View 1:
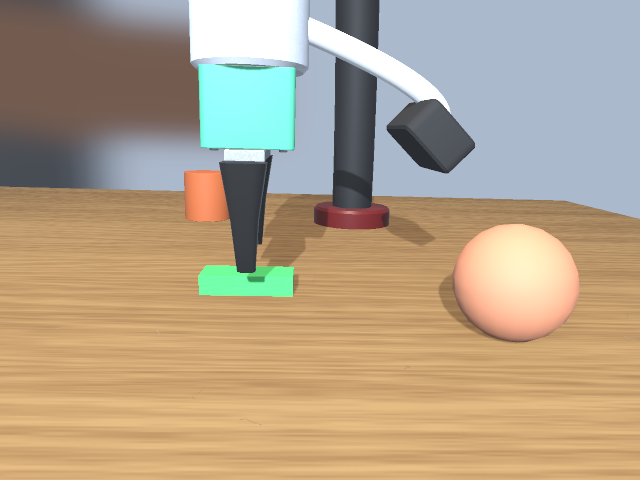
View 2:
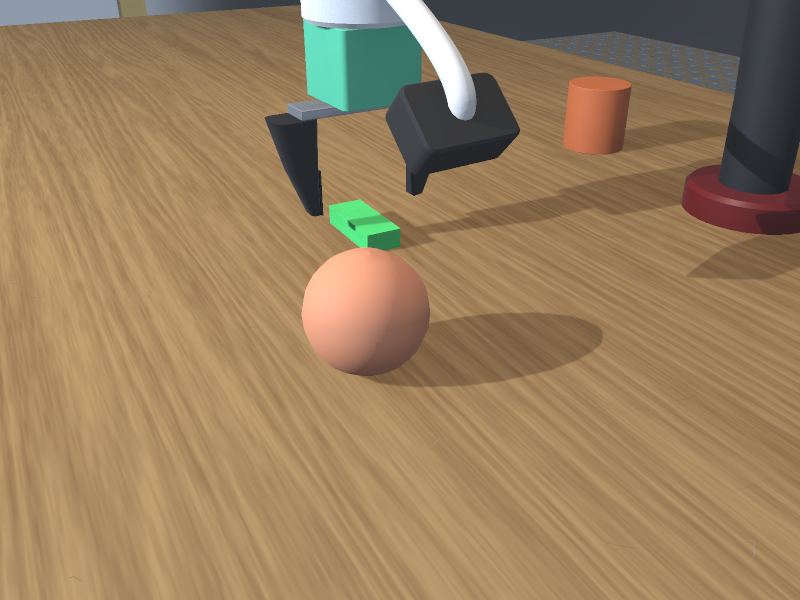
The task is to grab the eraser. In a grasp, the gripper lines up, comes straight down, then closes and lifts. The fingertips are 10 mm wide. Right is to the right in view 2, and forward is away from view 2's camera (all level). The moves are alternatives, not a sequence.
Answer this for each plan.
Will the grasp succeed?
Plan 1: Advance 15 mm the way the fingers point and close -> Yes
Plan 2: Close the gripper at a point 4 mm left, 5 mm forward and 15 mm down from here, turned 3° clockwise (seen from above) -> Yes
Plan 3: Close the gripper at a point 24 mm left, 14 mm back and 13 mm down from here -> No
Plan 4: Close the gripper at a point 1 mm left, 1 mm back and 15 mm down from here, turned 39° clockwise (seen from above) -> Yes
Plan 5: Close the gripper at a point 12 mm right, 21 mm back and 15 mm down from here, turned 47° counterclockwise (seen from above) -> No
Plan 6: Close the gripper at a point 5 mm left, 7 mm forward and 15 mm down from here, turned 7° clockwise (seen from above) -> Yes
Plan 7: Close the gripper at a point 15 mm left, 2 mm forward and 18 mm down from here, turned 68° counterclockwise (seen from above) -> No
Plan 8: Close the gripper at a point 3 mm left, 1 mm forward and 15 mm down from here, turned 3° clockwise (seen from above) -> Yes
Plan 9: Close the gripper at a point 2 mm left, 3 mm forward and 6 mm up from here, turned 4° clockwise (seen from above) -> No
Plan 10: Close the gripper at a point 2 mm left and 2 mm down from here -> No
